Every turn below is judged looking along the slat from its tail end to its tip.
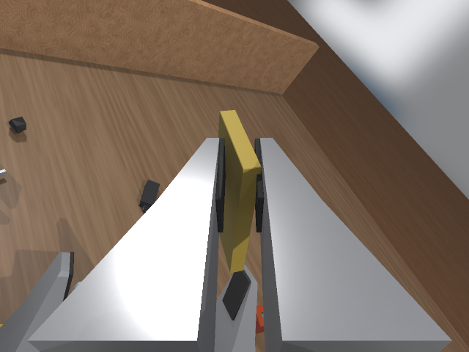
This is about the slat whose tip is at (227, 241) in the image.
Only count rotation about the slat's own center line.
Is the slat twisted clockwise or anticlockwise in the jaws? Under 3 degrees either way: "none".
anticlockwise
